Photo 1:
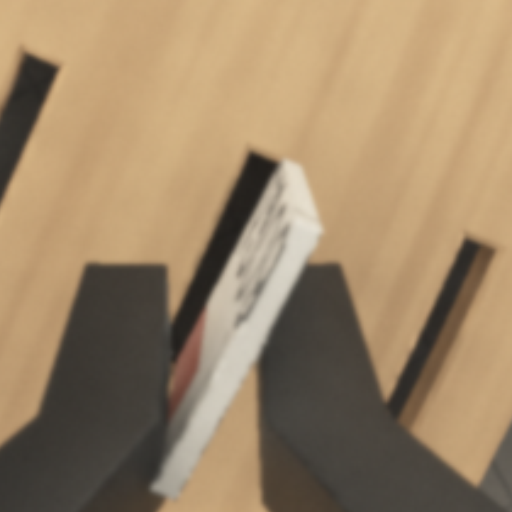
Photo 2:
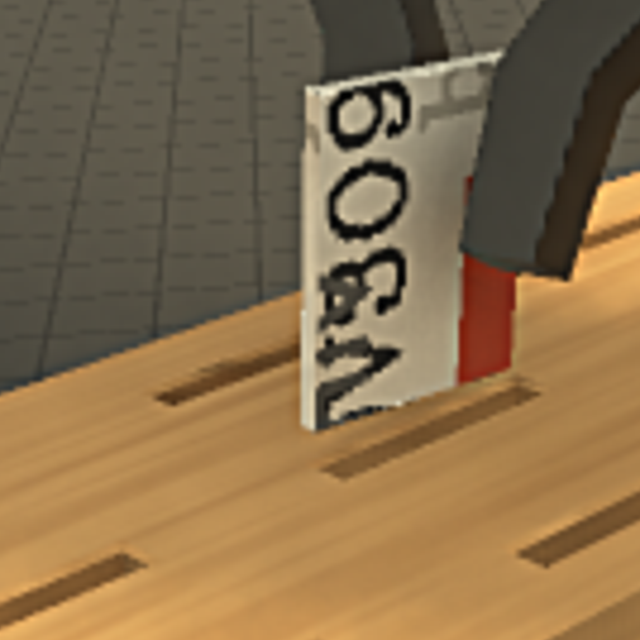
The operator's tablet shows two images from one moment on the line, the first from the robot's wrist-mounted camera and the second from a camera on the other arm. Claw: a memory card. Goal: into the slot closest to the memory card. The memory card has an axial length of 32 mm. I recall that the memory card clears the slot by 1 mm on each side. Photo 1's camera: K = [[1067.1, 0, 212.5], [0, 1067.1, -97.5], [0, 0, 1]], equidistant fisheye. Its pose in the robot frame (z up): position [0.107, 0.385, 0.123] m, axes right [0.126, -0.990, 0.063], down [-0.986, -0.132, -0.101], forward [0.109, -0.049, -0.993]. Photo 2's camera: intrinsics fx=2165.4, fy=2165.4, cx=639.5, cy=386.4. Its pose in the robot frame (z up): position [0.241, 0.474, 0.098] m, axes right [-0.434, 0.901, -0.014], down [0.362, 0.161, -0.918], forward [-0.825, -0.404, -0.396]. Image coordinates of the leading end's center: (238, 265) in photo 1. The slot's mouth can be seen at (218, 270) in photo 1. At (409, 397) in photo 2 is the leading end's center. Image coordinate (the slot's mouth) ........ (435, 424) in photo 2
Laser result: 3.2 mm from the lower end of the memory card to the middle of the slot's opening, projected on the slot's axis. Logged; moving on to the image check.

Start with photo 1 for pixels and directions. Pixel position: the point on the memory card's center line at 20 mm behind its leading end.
(236, 321)
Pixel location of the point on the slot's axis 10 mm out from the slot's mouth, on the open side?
(225, 294)
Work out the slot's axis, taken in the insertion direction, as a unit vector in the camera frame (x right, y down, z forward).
[-0.06, 0.10, 0.99]
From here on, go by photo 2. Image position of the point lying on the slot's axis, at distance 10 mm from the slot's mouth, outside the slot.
(429, 327)
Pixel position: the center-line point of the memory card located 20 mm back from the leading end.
(417, 197)
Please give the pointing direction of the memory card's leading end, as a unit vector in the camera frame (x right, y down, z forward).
[-0.08, 0.90, 0.42]
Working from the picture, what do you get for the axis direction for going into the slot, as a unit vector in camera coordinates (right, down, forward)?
[0.01, 0.92, 0.40]
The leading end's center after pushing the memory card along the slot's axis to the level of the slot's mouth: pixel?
(411, 427)
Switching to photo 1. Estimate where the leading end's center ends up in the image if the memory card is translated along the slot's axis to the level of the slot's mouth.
(236, 258)
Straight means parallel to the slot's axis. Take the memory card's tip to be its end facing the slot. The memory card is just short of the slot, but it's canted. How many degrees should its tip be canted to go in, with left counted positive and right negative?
+5.5°
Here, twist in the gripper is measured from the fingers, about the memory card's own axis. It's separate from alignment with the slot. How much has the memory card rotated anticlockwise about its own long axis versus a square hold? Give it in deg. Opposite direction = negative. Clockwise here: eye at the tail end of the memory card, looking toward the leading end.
-26.1
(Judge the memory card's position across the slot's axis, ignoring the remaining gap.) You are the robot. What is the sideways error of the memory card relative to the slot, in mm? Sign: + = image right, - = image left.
+2 mm
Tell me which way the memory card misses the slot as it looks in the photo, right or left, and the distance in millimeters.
Right, 2 millimeters
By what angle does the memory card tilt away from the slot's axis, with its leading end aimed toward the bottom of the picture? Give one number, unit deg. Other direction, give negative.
-0.2
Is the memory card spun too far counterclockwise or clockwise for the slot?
Clockwise
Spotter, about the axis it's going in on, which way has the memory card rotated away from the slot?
Clockwise
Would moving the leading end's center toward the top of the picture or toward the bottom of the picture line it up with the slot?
Down
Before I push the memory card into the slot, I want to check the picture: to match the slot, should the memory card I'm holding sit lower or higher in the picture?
lower
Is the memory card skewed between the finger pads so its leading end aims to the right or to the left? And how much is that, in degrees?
Right, 1.9 degrees
